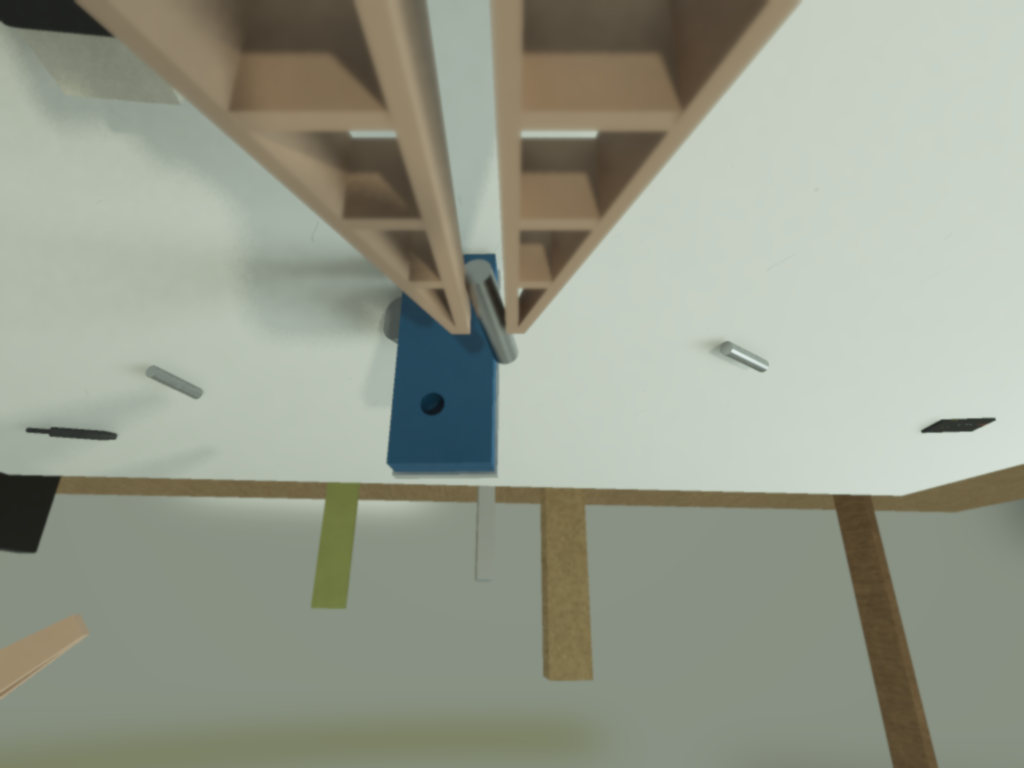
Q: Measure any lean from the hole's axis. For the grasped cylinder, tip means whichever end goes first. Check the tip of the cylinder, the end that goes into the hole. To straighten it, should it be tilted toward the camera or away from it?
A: Away from it

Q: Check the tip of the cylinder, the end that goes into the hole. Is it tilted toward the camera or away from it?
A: Toward the camera

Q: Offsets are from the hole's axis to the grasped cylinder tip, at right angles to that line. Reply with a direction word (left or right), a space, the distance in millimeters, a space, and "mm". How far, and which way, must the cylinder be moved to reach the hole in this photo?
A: left 24 mm

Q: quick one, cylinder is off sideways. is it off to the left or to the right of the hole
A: to the right

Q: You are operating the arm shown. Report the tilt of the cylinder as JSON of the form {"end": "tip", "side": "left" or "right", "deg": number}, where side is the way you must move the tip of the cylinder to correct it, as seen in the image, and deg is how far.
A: {"end": "tip", "side": "left", "deg": 5}

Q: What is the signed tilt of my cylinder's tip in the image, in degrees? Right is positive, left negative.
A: 5°

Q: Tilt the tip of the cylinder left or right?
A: Left
